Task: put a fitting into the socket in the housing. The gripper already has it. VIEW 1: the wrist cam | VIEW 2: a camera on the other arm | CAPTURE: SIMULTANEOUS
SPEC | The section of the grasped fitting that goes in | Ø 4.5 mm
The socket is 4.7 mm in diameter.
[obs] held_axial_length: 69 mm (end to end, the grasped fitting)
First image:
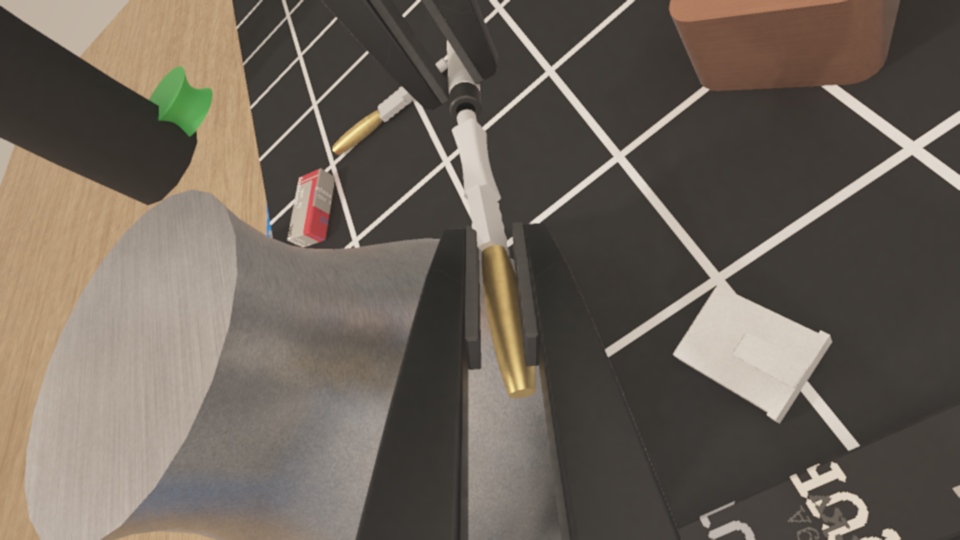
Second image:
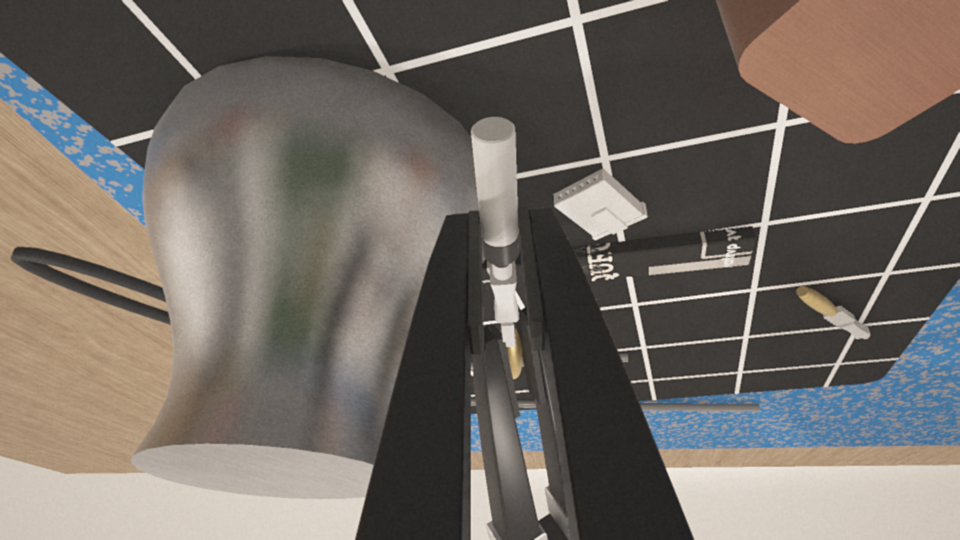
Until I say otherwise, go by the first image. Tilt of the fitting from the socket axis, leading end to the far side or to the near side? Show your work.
If it were straight, the fitting would be seen about 36° from end-on
It's seen about 44° from end-on
Its back end leans 44 - 36 = 8° to the far side, so its leading end points to the near side
=> Near side
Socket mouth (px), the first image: (465,110)
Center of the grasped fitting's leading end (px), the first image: (466,116)
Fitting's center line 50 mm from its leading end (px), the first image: (503,298)
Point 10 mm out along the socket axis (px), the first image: (467,136)
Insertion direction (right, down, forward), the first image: [-0.06, -0.78, 0.63]
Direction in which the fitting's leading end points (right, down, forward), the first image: [-0.16, -0.84, 0.51]
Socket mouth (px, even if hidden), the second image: (501,253)
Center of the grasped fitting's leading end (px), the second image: (501,260)
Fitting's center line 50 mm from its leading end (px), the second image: (510,348)
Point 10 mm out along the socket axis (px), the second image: (503,282)
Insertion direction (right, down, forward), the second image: [-0.07, -0.66, -0.75]
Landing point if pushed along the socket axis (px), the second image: (501,253)
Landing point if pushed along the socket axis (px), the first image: (465,110)
